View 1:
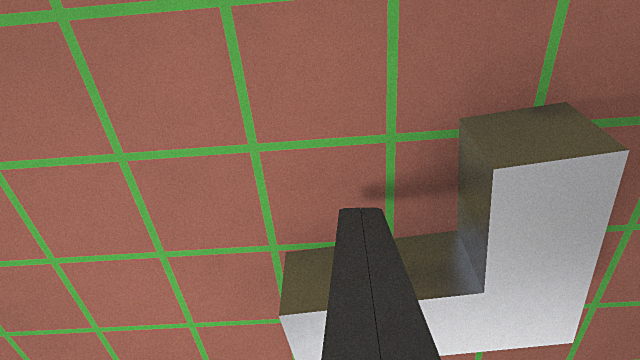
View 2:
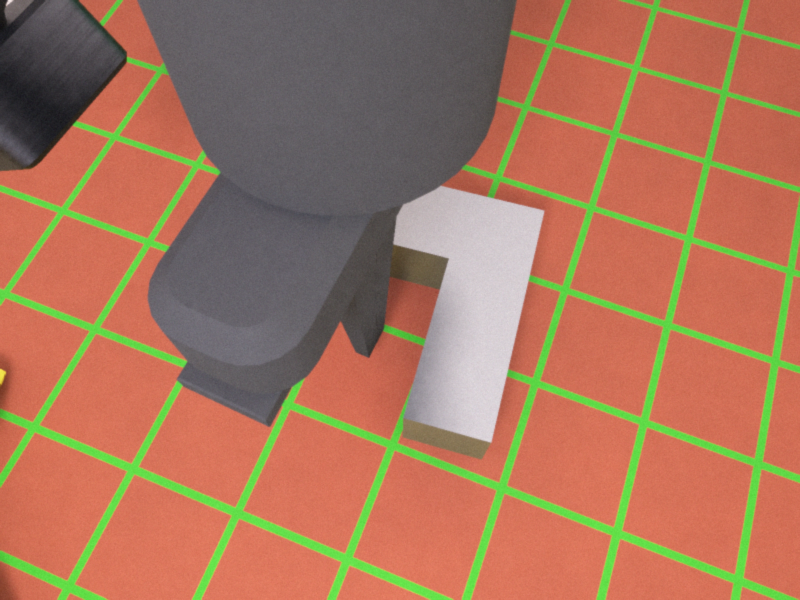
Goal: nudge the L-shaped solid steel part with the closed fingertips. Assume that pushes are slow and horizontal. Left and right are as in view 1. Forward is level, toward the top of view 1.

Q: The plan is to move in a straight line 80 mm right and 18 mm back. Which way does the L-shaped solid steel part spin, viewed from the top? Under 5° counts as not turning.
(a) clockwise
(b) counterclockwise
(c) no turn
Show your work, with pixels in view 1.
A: The push goes from (359, 213) to (595, 255).
In view 1, it goes mostly right.
The center of mass is at (450, 267). Projected to the push's height, it's at (446, 257).
The push's line passes above the center of mass.
Pushing right, above the center of mass, turns it clockwise.
Answer: a

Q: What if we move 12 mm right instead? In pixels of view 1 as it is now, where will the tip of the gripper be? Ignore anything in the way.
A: (397, 213)
